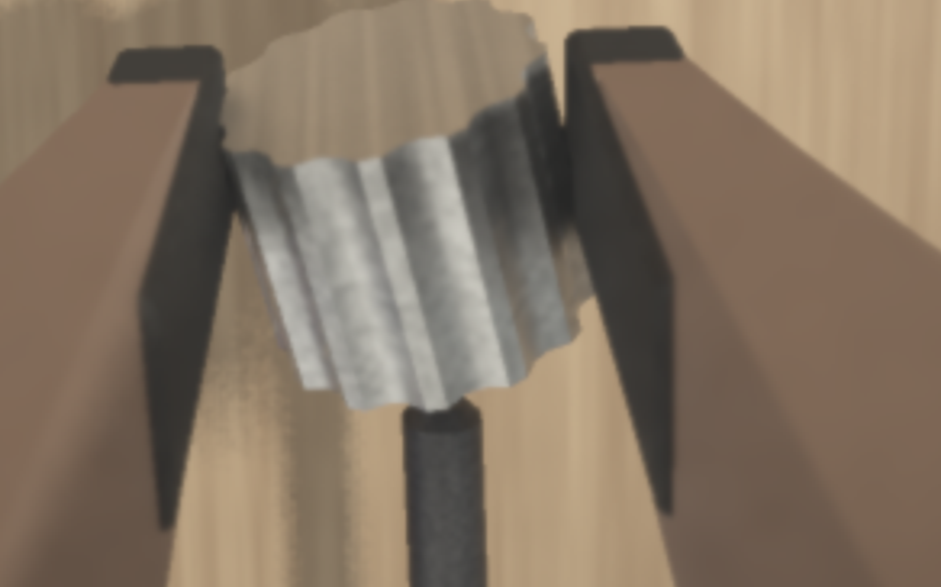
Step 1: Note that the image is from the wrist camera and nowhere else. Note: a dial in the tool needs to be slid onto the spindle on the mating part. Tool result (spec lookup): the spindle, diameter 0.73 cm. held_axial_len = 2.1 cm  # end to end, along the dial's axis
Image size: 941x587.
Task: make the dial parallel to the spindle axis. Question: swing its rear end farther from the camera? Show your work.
If it were straight, the dial would be seen about 68° from end-on
It's seen about 56° from end-on
Its rear end leans 68 - 56 = 12° closer to the camera, so its leading end points farther from the camera
Answer: Yes

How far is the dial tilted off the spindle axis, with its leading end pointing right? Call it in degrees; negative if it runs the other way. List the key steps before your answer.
Leading end at [435, 303]
20 mm back along its center line: [377, 87]
If it were straight, that would be at [426, 61]
The difference has a component of 48.3 px left
At about 12.9 px/mm, that's 48.3 / 12.9 = 3.7 mm
Its rear end leans asin(3.7 / 20) = 11° that way, so its leading end points right
Answer: 11

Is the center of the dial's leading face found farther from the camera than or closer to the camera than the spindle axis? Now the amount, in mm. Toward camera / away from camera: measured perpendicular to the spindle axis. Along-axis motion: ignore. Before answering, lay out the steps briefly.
Leading end at [435, 303], spindle at [441, 400]
Gap along the axis ≈ 13.5 mm
Pushed straight on, it lands at [442, 459]
Its miss has a component of 59.6 px closer to the camera
Scale that way ≈ 5.46 px/mm
Offset = 59.6 / 5.46 = 10.9 mm
Answer: 10.9 mm closer

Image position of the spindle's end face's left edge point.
[416, 400]

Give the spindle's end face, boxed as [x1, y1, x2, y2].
[416, 389, 465, 411]

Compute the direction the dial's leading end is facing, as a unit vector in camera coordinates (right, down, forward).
[0.25, 0.91, 0.35]
